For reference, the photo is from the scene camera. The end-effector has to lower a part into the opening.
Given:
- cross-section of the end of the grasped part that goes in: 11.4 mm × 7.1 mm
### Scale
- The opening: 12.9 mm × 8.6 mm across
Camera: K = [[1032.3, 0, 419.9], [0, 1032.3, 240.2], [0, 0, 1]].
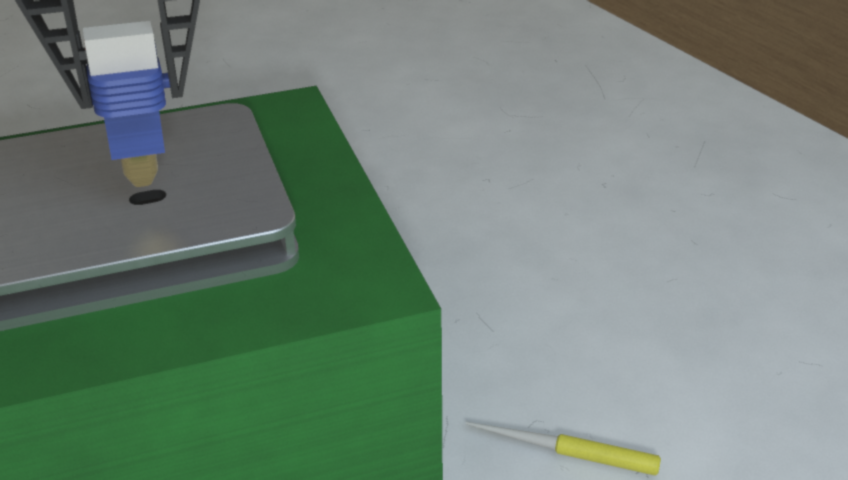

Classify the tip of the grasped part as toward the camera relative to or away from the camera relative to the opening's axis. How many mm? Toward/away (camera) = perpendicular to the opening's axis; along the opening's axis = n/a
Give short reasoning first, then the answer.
Tip at [142, 183], opening at [147, 197]
Gap along the axis ≈ 10.3 mm
Pushed straight in, it lands at [148, 208]
Its miss has a component of 11.6 px toward the camera
Scale that way ≈ 1.54 px/mm
Offset = 11.6 / 1.54 = 7.5 mm
Answer: toward, 7.5 mm

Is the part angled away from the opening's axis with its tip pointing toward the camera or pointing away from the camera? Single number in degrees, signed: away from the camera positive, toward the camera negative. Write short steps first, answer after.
If it were straight, the part would be seen about 60° from end-on
It's seen about 56° from end-on
Its tail end leans 60 - 56 = 4° toward the camera, so its tip points away from the camera
Answer: 4

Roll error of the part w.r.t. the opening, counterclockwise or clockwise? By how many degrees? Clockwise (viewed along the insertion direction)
clockwise, 1°

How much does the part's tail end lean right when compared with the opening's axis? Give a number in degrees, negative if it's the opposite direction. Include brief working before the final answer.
Tip at [142, 183]
50 mm back along its center line: [120, 48]
If it were straight, that would be at [114, 44]
The difference has a component of 5.2 px right
At about 3.39 px/mm, that's 5.2 / 3.39 = 1.5 mm
Its tail end leans asin(1.5 / 50) = 2° that way, so its tip points left
Answer: 2
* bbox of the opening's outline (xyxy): [128, 189, 166, 205]
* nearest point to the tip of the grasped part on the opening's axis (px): [142, 171]
